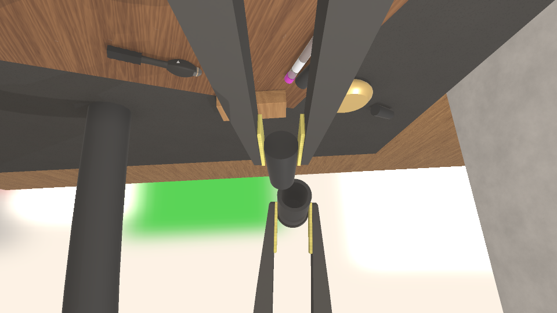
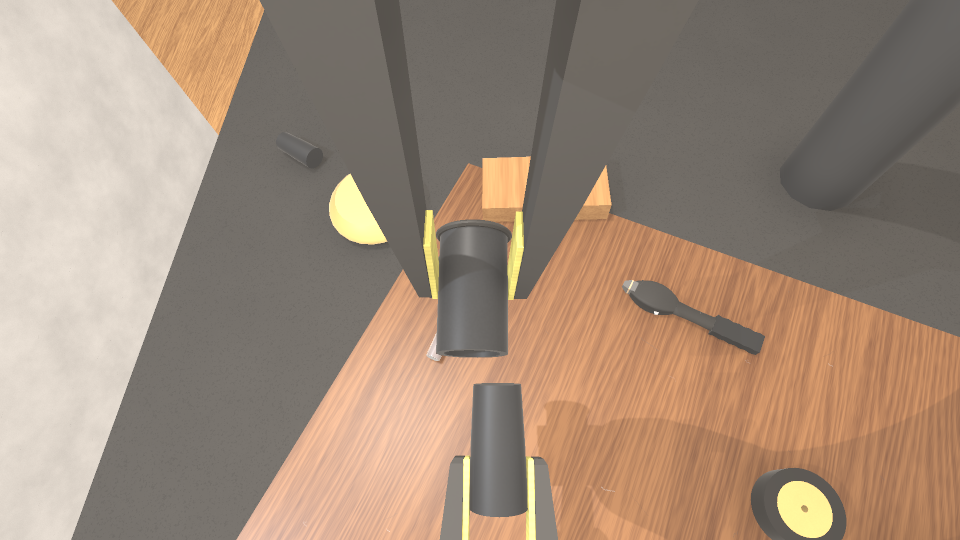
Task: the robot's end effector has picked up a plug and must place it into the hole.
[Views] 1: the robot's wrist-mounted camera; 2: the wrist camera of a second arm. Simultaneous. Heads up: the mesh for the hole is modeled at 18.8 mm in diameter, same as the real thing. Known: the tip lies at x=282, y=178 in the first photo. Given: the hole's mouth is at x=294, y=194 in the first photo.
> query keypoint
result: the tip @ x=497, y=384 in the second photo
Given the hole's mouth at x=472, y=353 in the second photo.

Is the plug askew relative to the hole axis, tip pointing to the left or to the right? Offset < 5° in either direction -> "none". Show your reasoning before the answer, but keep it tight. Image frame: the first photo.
Tip at x=282, y=178
30 mm back along its center line: x=281, y=153
If it were straight, that would be at x=282, y=158
The difference has a component of 1.2 px to the left
At about 1.74 px/mm, that's 1.2 / 1.74 = 0.7 mm
Its tail end leans asin(0.7 / 30) = 1° that way, so its tip points to the right
=> none

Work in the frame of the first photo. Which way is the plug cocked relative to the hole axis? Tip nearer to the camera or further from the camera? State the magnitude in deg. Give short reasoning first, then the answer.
If it were straight, the plug would be seen about 22° from end-on
It's seen about 29° from end-on
Its tail end leans 29 - 22 = 7° further from the camera, so its tip points nearer to the camera
=> 7° nearer

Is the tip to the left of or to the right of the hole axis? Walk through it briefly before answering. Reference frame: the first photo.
Tip at x=282, y=178, hole at x=294, y=194
Gap along the axis ≈ 9.2 mm
Pushed straight in, it lands at x=282, y=183
Its miss has a component of 13.1 px to the left
Scale that way ≈ 1.45 px/mm
Offset = 13.1 / 1.45 = 9.0 mm
=> left

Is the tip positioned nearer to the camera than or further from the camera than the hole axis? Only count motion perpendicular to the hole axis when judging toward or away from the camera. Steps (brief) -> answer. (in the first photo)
The first photo: tip at x=282, y=178, hole at x=294, y=194
The second photo: tip at x=497, y=384, hole at x=472, y=353
Let g be the gap along the axis, d the offset away from the first photo's camera, and s the offset to the right in the first photo
s ≈ -9.0 mm
In the first photo it looks 9.4 mm out along the axis: 0.33 g + 0.94 d + 0.07 s = 9.4
In the second photo it looks 10.1 mm out along the axis: 0.99 g + 0.12 d - 0.01 s = 10.1
Solving: g = 9.2 mm, d = 7.4 mm
=> further

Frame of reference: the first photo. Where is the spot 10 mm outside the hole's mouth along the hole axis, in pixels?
x=295, y=189

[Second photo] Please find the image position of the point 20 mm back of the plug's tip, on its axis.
x=497, y=445

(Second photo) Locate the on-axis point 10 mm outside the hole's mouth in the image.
x=471, y=384

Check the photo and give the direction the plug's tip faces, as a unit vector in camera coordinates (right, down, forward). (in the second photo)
[0.00, -0.99, 0.17]

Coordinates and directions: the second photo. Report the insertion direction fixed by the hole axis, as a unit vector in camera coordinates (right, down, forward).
[0.01, -0.96, 0.28]

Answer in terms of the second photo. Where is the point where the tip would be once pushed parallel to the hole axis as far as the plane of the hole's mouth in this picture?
x=497, y=356

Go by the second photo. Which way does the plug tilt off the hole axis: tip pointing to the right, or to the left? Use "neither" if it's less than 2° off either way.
neither
